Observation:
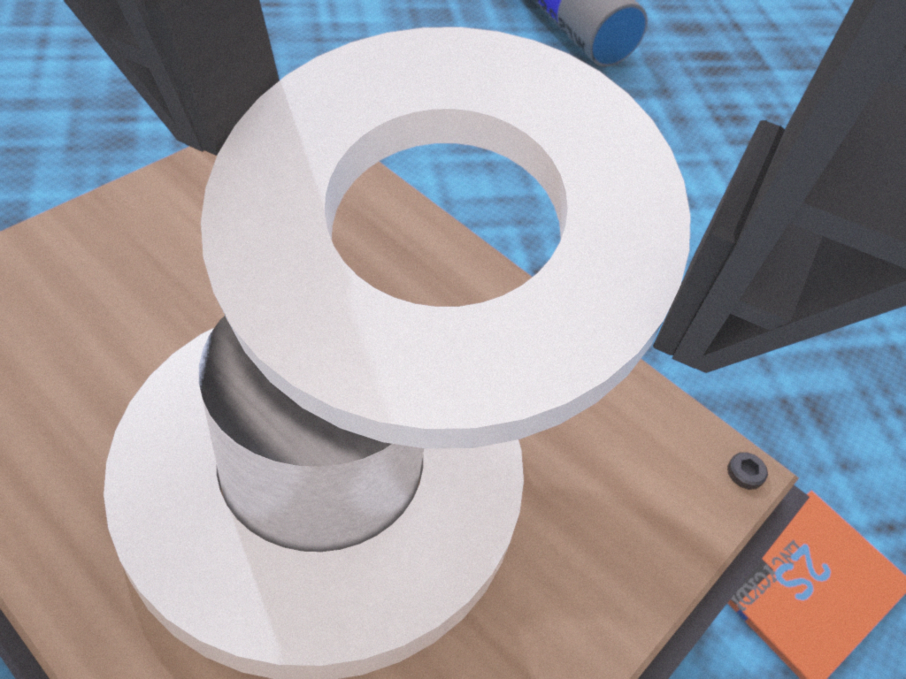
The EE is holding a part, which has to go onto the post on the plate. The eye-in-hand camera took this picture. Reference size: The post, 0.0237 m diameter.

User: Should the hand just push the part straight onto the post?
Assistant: Not yet. Swing the part's top 5.9° right and 12.1° away from the camera, pivoting on its leading end. Shift the part 12.1 mm left and 13.0 mm toward the camera. Then push it straight on.
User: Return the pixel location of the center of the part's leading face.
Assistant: (446, 232)
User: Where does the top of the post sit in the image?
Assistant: (319, 364)
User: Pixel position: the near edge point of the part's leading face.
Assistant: (445, 449)
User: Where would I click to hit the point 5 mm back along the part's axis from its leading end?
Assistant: (446, 204)
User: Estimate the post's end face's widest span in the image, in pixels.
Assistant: 236 px
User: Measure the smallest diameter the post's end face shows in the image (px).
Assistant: 187 px
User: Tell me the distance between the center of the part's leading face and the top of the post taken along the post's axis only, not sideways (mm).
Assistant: 7.4 mm
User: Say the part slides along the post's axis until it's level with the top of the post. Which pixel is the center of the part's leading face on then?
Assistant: (439, 280)
